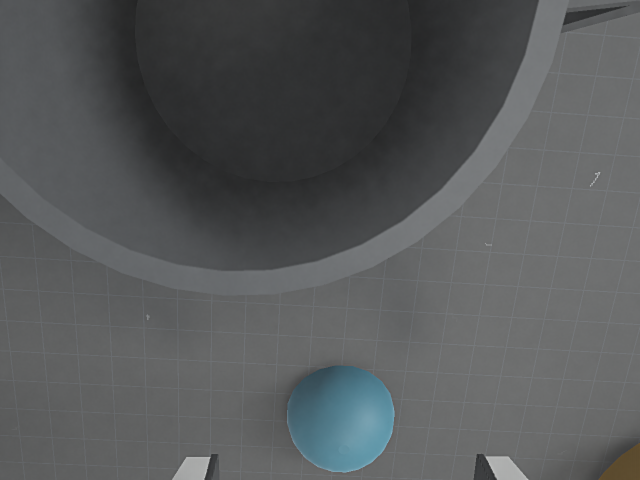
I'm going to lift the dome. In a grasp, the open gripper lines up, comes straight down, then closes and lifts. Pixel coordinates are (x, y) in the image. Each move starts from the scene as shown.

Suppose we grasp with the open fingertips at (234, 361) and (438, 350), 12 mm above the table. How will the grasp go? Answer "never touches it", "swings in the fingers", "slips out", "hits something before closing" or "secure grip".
never touches it

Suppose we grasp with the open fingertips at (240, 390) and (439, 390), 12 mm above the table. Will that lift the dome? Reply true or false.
false
